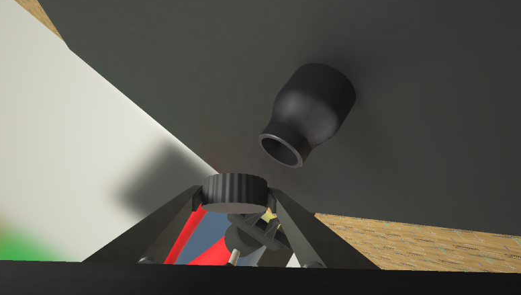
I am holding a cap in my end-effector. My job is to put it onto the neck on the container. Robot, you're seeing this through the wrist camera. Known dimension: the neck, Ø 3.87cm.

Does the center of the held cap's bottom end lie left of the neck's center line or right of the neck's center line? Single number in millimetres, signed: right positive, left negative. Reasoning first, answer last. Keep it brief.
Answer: Leading end at [235, 182], neck at [279, 152]
Gap along the axis ≈ 39.1 mm
Pushed straight on, it lands at [265, 141]
Its miss has a component of 17.3 px left
Scale that way ≈ 1.34 px/mm
Offset = 17.3 / 1.34 = 12.9 mm
Final answer: -12.9
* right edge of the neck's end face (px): [299, 166]
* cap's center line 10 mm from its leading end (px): [234, 196]
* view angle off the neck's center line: 66°
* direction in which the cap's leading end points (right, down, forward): [0.02, -0.90, 0.44]
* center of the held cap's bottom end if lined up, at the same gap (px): [249, 194]
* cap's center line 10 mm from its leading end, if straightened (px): [226, 194]
